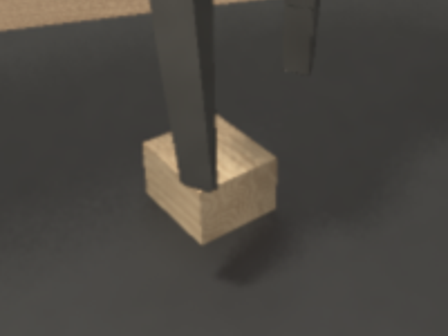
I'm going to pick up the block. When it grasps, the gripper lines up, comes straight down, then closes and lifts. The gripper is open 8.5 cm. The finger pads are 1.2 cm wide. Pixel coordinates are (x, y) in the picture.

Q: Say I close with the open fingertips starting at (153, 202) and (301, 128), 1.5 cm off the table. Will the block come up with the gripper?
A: Yes
